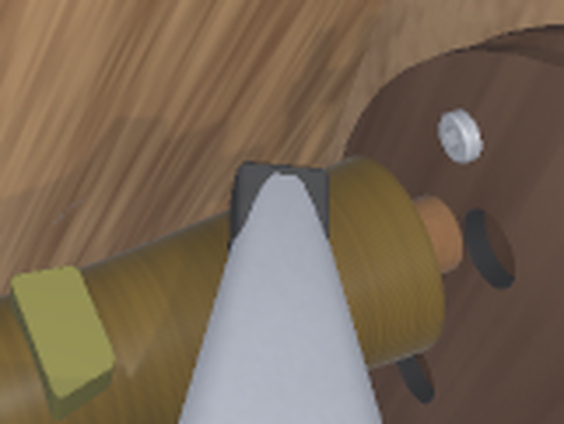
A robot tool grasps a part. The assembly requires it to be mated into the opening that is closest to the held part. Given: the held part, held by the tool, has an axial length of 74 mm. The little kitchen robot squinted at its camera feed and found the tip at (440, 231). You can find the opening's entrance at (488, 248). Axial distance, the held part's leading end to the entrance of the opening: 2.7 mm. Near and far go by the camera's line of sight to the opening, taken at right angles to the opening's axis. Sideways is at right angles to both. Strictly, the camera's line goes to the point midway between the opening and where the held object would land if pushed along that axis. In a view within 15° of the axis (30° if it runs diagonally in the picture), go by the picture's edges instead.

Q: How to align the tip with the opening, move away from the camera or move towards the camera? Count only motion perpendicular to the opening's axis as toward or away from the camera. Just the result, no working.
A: Towards

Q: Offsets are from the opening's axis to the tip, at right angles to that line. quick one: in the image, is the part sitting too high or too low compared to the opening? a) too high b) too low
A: a

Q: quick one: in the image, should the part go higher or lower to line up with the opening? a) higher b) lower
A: b
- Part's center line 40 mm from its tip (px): (26, 392)
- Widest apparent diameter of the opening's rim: 87 px
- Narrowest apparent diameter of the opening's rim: 41 px
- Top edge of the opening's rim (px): (471, 208)
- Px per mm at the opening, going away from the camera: 5.3
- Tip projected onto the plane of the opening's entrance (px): (464, 221)
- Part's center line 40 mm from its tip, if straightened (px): (26, 397)
